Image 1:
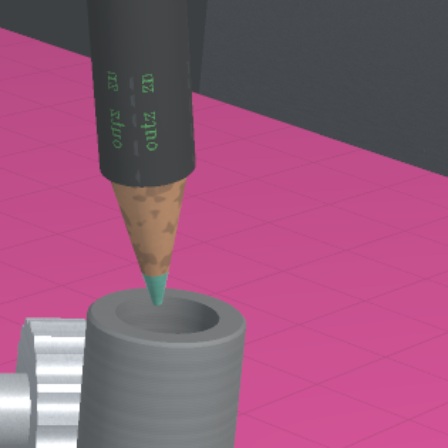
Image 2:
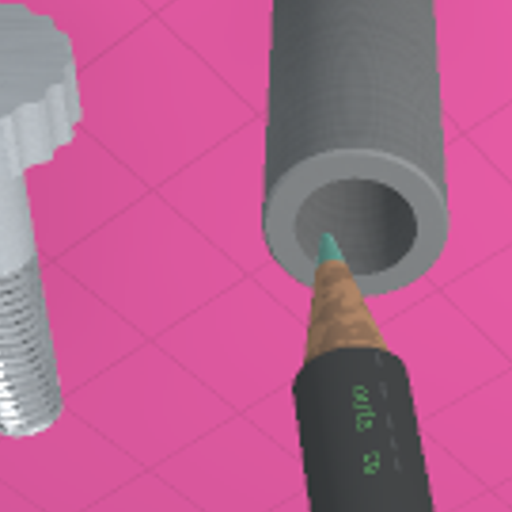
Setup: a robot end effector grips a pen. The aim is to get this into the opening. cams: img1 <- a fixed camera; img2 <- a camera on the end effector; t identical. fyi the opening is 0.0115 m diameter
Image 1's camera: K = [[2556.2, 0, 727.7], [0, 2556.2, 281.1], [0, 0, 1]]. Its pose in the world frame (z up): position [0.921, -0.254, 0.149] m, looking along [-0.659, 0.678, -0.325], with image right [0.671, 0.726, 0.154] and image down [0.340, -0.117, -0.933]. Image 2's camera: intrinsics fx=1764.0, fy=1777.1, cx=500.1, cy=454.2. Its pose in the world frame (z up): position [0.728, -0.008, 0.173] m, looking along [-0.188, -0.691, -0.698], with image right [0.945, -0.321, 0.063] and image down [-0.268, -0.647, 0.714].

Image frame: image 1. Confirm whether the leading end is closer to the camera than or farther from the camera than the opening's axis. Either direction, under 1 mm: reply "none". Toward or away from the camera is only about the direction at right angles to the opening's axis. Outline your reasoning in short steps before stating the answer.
Image 1: leading end at (157, 303), opening at (167, 314)
Image 2: leading end at (325, 236), opening at (355, 228)
Let g be the gap along the axis, d the offset away from image 1's camera, and s the offset to the right in image 1
s ≈ -1.3 mm
In image 1 it looks 1.2 mm out along the axis: 0.93 g + 0.36 d = 1.2
In image 2 it looks -2.8 mm across the axis (right is positive): -0.98 d + 0.19 s = -2.8
Solving: g = 0.3 mm, d = 2.6 mm
Answer: Farther
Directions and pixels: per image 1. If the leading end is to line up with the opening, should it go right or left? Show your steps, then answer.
Leading end at (157, 303), opening at (167, 314)
Gap along the axis ≈ 0.3 mm
Pushed straight in, it lands at (157, 305)
Its miss has a component of 11.3 px left
Scale that way ≈ 9.07 px/mm
Offset = 11.3 / 9.07 = 1.2 mm
Answer: Right
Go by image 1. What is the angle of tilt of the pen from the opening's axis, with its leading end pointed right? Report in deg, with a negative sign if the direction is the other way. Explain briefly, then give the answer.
Leading end at (157, 303)
30 mm back along its center line: (140, 61)
If it were straight, that would be at (179, 48)
The difference has a component of 37.0 px left
At about 9.46 px/mm, that's 37.0 / 9.46 = 3.9 mm
Its back end leans asin(3.9 / 30) = 7° that way, so its leading end points right
Answer: +7
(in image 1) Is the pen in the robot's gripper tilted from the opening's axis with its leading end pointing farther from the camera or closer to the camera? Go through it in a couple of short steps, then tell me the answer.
If it were straight, the pen would be seen about 69° from end-on
It's seen about 60° from end-on
Its back end leans 69 - 60 = 9° closer to the camera, so its leading end points farther from the camera
Answer: Farther
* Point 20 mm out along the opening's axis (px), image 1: (182, 145)
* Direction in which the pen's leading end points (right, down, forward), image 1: [-0.05, 0.87, 0.49]
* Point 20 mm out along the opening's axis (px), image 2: (357, 374)
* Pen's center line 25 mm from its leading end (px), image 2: (362, 452)
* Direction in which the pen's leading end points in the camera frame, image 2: [-0.18, -0.81, 0.56]
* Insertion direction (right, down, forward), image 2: [-0.06, -0.71, 0.70]
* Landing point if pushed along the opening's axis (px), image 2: (325, 234)
